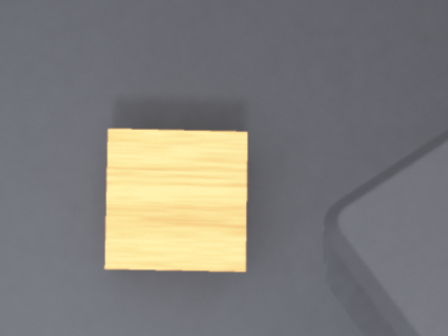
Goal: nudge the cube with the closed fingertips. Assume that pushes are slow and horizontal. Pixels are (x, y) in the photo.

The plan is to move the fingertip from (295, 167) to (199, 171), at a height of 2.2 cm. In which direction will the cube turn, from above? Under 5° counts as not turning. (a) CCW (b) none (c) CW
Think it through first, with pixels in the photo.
In the photo, it goes mostly left.
The center of mass is at (173, 203).
The push's line passes above the center of mass.
Pushing left, above the center of mass, turns it counterclockwise.
Answer: a
